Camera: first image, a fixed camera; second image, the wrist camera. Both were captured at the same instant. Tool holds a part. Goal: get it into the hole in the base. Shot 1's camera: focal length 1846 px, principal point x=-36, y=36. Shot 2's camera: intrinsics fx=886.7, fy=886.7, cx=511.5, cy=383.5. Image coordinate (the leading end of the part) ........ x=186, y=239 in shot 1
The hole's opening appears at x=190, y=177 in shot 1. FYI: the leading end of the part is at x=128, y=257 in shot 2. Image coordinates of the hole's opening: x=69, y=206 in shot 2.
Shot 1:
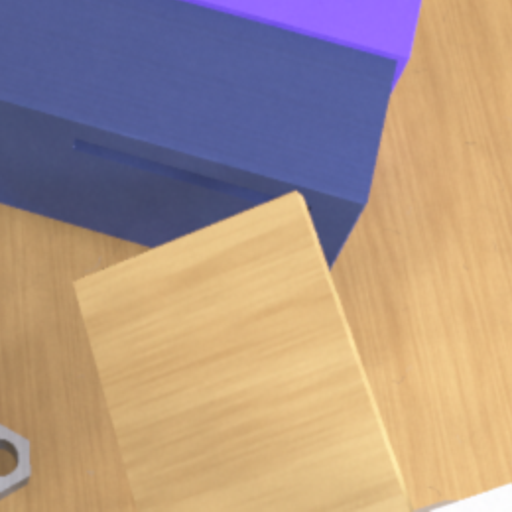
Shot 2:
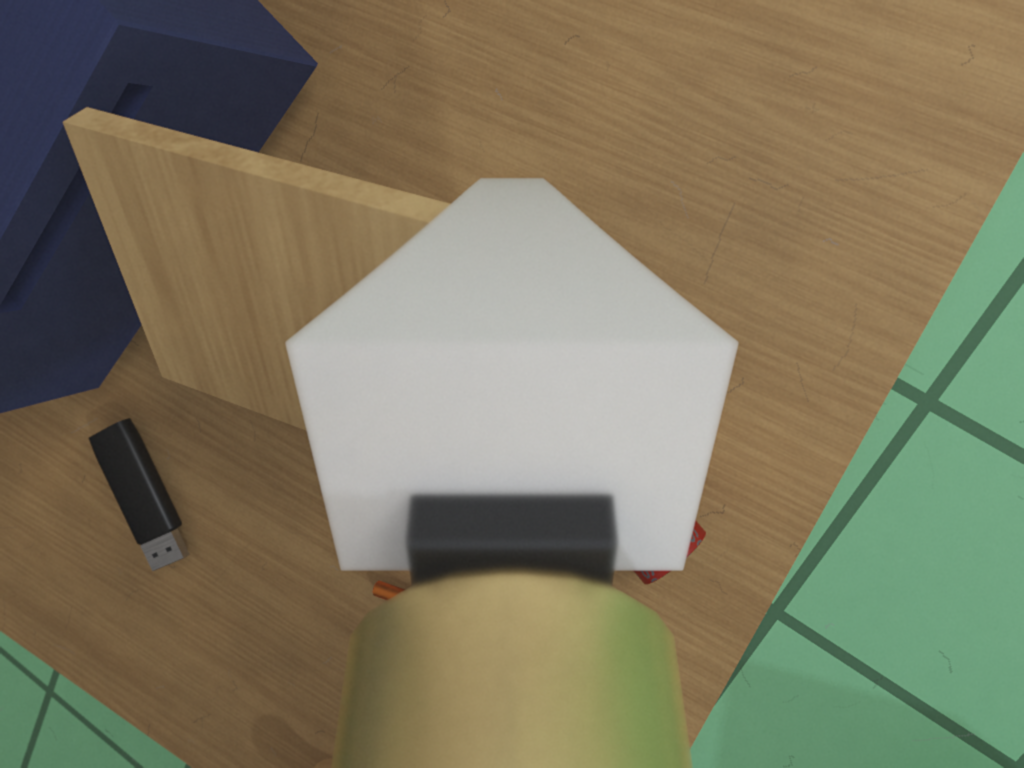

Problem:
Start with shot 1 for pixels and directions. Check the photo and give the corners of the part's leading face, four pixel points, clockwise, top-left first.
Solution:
x=72, y=281, x=295, y=190, x=302, y=196, x=81, y=286
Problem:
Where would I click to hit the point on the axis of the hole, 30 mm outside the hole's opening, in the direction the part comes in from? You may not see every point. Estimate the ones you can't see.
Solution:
x=163, y=280
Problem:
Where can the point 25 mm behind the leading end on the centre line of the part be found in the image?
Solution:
x=215, y=331
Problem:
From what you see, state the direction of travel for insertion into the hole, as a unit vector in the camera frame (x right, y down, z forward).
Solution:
[0.29, -0.82, 0.49]
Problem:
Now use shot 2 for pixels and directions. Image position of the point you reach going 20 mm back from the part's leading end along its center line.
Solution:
x=208, y=283
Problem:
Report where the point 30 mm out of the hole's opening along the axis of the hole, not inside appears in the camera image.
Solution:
x=162, y=310
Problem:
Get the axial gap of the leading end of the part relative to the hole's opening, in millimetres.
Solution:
17.5
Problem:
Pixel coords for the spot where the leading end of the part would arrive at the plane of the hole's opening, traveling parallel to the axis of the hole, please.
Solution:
x=74, y=195
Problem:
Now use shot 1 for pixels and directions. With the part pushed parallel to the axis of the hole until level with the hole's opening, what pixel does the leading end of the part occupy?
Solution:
x=201, y=180
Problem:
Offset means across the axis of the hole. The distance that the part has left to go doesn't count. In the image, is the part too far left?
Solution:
No
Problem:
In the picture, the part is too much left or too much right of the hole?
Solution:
Too much right
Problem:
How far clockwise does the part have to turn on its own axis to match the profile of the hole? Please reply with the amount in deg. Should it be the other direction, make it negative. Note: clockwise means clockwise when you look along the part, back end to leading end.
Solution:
30
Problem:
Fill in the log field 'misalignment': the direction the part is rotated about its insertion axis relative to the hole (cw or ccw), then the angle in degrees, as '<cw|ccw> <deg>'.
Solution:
ccw 30
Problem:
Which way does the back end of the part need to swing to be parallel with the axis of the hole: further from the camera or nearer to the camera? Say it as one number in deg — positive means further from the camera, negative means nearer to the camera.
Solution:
-2
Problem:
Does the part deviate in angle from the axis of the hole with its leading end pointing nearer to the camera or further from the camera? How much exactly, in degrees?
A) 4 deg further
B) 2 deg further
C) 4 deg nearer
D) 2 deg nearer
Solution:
D
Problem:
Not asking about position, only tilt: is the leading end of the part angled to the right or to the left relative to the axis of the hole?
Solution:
Left
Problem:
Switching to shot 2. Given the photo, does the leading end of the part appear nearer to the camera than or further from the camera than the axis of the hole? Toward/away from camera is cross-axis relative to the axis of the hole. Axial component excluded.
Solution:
Nearer
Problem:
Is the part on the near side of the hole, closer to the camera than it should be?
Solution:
Yes
